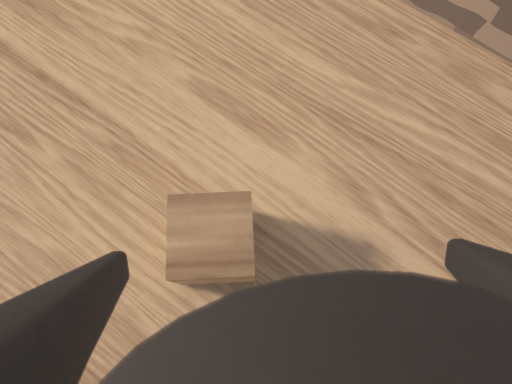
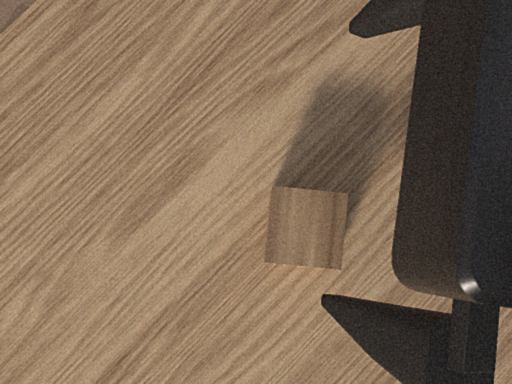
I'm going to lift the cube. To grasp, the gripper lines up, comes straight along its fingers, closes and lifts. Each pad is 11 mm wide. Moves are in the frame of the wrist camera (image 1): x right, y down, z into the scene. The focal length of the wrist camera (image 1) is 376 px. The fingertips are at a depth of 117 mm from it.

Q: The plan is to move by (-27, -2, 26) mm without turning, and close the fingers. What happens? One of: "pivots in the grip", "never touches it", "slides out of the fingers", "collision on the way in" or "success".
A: success

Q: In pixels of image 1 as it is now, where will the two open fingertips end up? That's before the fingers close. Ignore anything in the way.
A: (80, 246) and (340, 237)
